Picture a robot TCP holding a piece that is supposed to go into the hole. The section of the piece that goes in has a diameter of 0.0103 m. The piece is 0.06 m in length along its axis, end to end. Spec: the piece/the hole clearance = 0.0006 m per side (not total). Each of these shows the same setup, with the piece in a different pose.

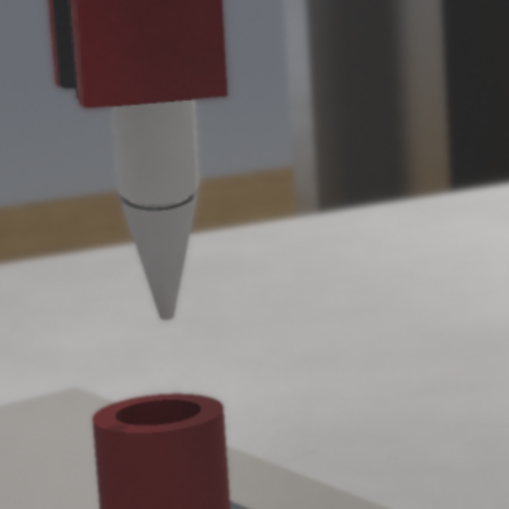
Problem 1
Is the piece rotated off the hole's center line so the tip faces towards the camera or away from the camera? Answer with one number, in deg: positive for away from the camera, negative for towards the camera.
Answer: 19

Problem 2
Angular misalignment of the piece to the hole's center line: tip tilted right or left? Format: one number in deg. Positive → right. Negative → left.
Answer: 0
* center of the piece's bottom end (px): (166, 316)
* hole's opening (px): (158, 412)
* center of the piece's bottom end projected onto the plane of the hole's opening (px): (172, 401)

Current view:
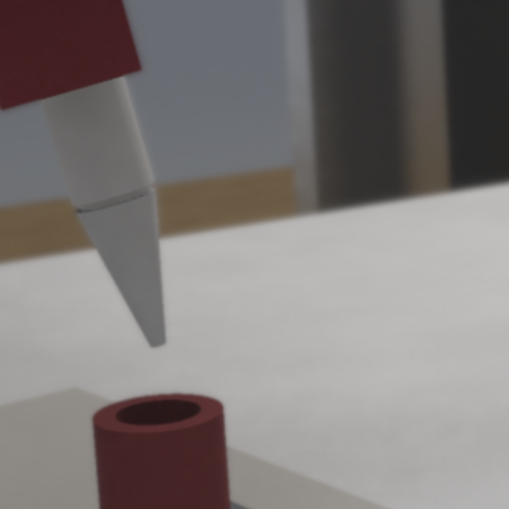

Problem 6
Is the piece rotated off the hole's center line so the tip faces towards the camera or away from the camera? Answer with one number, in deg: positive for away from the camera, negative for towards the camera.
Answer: -2

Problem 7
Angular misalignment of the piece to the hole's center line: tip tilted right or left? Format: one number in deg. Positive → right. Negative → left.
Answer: 12
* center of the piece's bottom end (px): (158, 345)
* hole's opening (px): (158, 412)
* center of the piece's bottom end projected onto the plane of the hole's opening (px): (165, 439)

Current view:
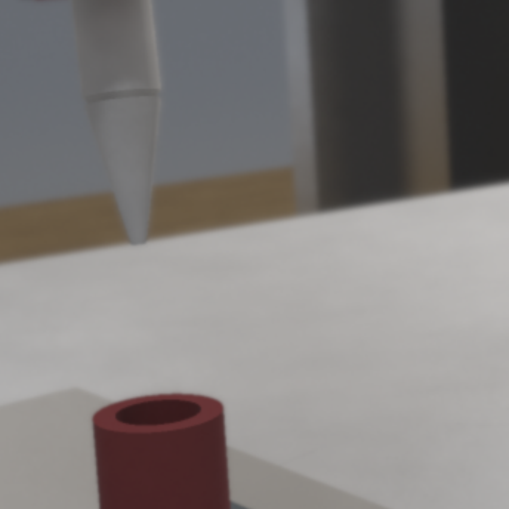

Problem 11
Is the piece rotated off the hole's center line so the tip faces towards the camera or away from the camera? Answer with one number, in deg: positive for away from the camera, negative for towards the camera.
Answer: -12

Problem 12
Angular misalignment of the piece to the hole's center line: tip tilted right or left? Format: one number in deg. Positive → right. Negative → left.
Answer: 2
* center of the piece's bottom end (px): (138, 244)
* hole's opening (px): (158, 412)
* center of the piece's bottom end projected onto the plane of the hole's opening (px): (151, 409)

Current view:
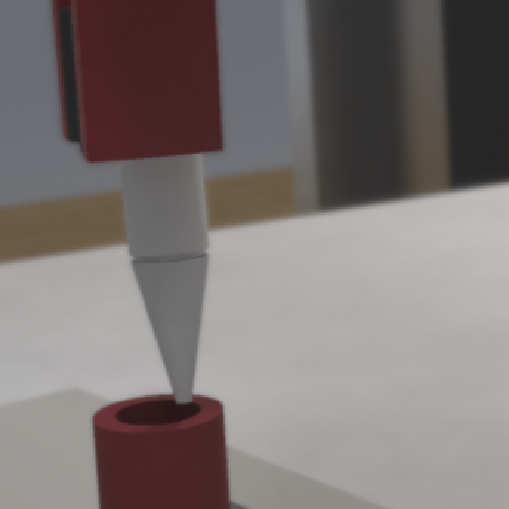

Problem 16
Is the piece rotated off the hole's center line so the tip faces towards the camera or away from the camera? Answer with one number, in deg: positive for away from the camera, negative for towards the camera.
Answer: -5

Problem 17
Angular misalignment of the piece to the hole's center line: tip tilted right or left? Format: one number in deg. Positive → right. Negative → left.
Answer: 1
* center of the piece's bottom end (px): (184, 401)
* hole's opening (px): (158, 412)
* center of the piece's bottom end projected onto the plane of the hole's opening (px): (185, 418)

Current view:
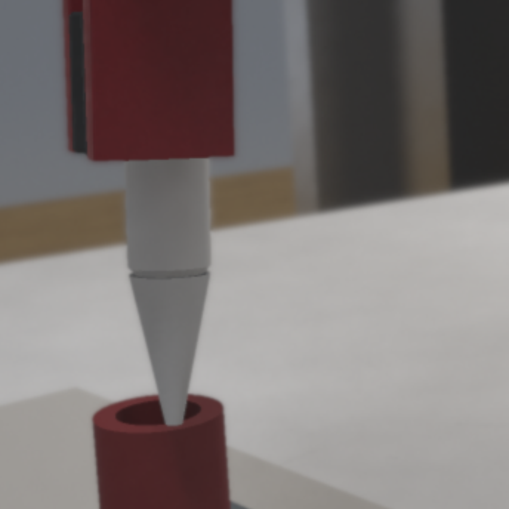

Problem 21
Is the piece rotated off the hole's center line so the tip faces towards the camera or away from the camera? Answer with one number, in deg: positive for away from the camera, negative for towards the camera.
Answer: -5

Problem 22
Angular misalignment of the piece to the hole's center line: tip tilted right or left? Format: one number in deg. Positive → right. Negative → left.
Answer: -3
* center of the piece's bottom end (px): (174, 423)
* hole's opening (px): (158, 412)
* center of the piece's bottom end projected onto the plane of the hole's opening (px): (175, 438)

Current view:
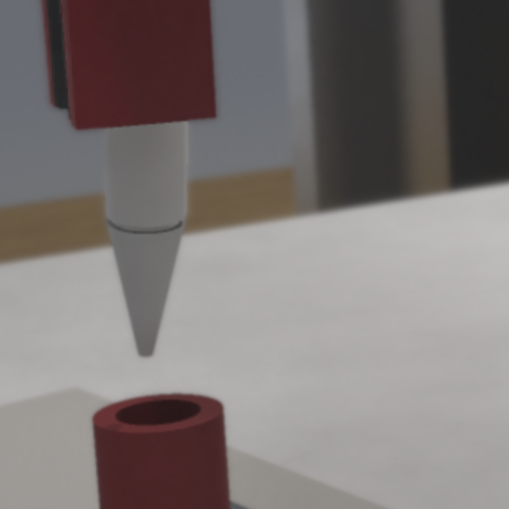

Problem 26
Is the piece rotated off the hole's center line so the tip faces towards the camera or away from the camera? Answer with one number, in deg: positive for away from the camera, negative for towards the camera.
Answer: 10

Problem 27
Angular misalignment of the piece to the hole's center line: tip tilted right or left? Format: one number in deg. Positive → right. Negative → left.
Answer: -4
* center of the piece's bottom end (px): (145, 354)
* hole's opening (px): (158, 412)
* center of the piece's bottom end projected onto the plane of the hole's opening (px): (149, 409)

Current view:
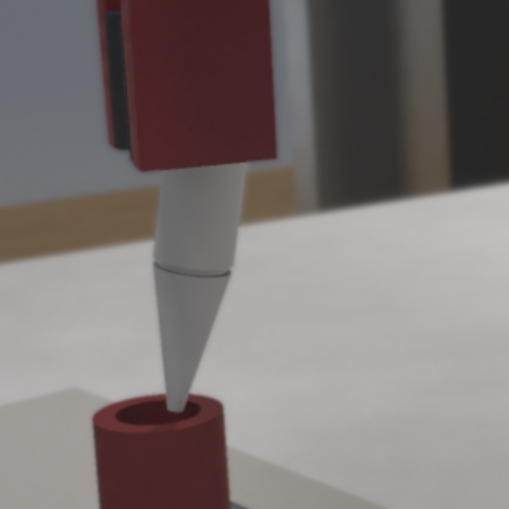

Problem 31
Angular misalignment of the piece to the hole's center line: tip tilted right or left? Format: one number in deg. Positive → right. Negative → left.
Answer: -11
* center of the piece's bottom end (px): (175, 409)
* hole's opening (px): (158, 412)
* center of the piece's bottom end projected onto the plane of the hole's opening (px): (176, 421)

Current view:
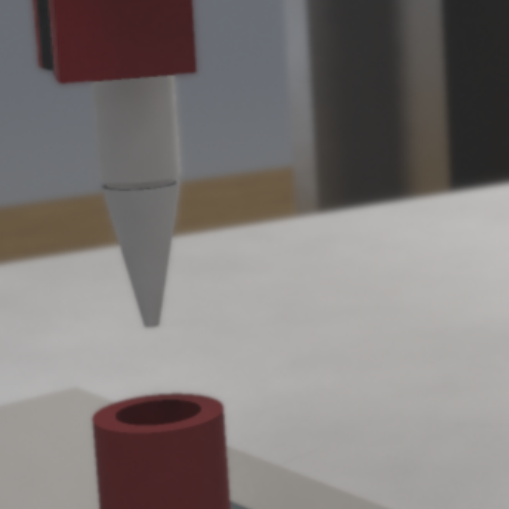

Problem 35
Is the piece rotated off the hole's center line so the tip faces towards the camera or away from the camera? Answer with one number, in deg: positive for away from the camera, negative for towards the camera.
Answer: 0

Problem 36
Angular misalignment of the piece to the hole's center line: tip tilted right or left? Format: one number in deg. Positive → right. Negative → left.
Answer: 0
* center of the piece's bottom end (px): (151, 325)
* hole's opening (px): (158, 412)
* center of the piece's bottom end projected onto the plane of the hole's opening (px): (158, 412)
